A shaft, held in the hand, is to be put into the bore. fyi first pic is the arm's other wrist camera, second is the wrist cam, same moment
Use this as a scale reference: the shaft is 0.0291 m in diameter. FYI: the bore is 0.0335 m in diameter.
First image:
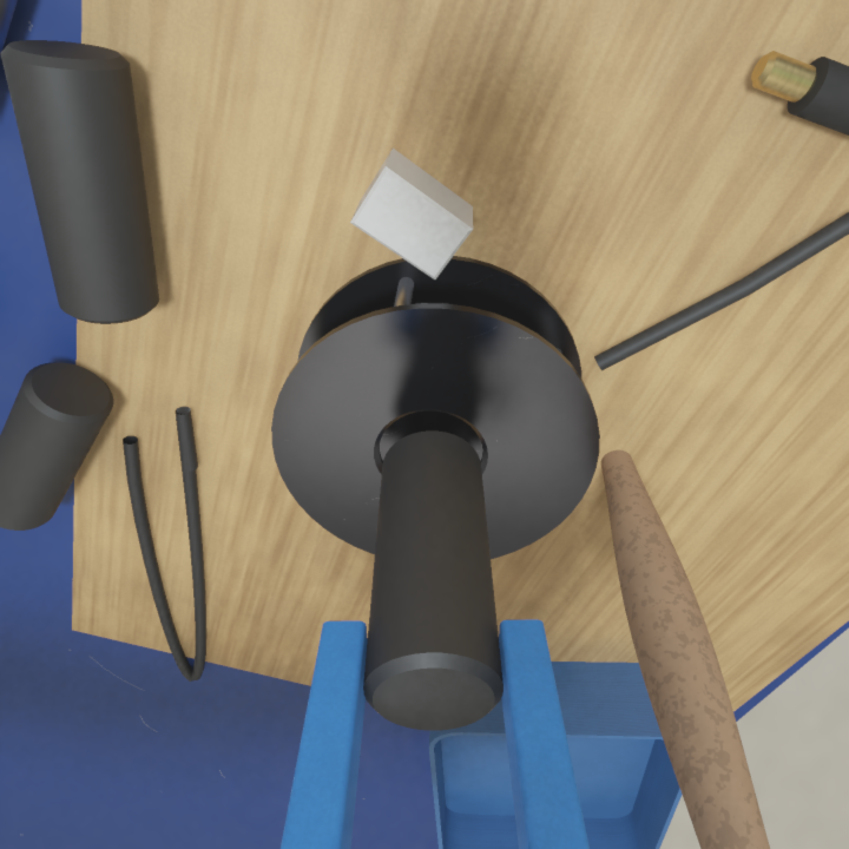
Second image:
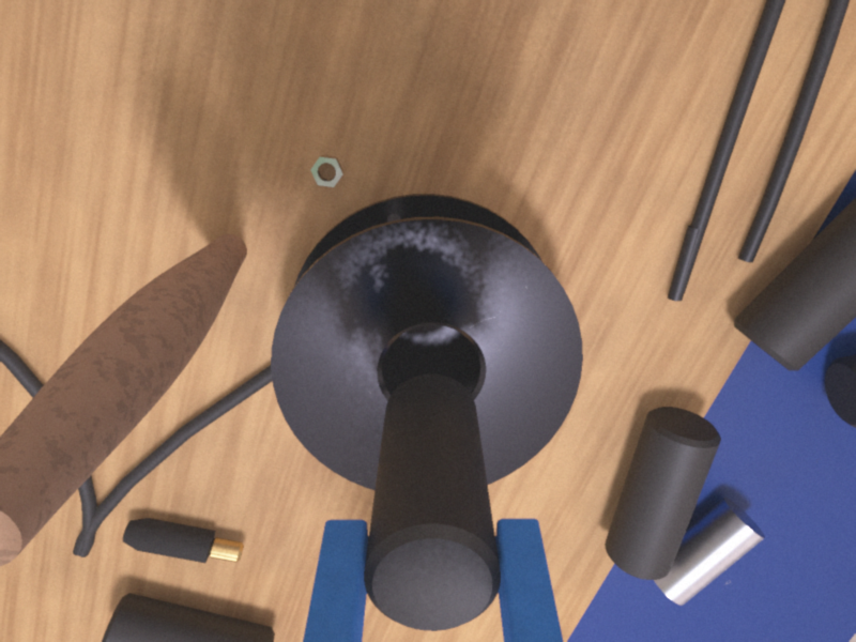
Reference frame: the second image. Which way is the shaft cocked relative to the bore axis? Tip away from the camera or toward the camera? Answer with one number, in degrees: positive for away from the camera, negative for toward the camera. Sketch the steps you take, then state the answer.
If it were straight, the shaft would be seen about 32° from end-on
It's seen about 30° from end-on
Its back end leans 32 - 30 = 2° toward the camera, so its tip points away from the camera
So: +2

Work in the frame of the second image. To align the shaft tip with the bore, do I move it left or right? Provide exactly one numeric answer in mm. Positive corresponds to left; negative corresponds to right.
-1.6

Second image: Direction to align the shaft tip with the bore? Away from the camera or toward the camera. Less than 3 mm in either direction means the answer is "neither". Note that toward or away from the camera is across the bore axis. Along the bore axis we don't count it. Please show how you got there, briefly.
The second image: tip at [431, 411], bore at [431, 372]
The first image: tip at [431, 464], bore at [430, 456]
Let g be the gap along the axis, d the offset away from the second image's camera, and s the offset to the right in the second image
s ≈ -1.6 mm
In the second image it looks 12.4 mm out along the axis: 0.47 g + 0.88 d + 0.01 s = 12.4
In the first image it looks 2.4 mm out along the axis: 0.64 g - 0.76 d + 0.11 s = 2.4
Solving: g = 12.7 mm, d = 7.3 mm
So: toward

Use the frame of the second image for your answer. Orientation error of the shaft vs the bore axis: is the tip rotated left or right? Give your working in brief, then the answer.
Tip at [431, 411]
50 mm back along its center line: [431, 516]
If it were straight, that would be at [441, 521]
The difference has a component of 9.4 px left
At about 4.11 px/mm, that's 9.4 / 4.11 = 2.3 mm
Its back end leans asin(2.3 / 50) = 3° that way, so its tip points right
So: right

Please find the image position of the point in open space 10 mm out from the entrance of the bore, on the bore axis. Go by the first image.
[429, 477]

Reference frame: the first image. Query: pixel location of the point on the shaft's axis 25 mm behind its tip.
[432, 528]

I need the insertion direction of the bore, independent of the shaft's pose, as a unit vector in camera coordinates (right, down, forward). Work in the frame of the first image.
[0.05, -0.58, 0.81]

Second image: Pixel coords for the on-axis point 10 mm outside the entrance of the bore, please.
[433, 387]

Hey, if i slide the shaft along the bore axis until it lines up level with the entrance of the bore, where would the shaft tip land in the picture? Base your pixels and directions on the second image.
[429, 391]

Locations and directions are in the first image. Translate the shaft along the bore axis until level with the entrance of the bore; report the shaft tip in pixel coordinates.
[433, 438]
